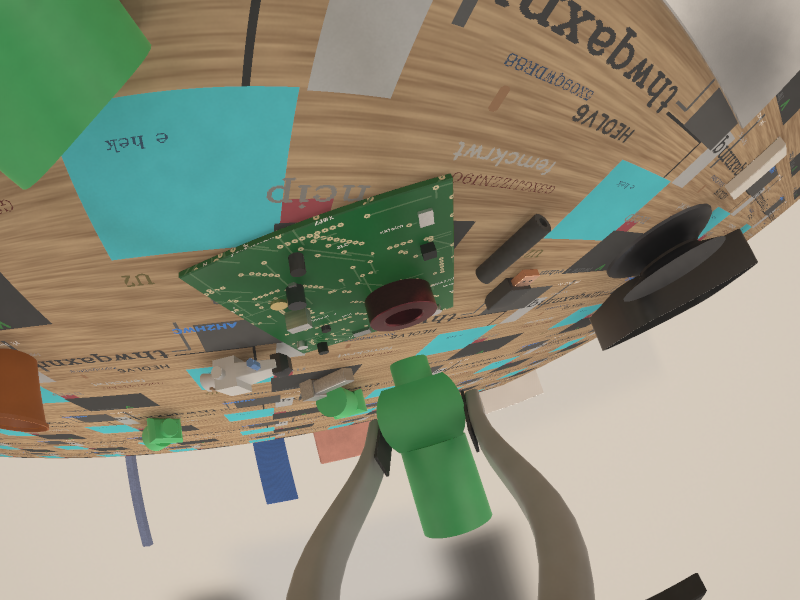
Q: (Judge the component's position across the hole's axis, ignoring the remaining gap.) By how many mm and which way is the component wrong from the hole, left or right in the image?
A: 4 mm left
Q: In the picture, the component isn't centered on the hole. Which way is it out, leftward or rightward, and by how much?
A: Leftward, 4 mm
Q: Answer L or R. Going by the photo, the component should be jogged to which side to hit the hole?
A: R
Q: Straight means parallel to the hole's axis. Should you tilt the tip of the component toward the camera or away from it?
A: away
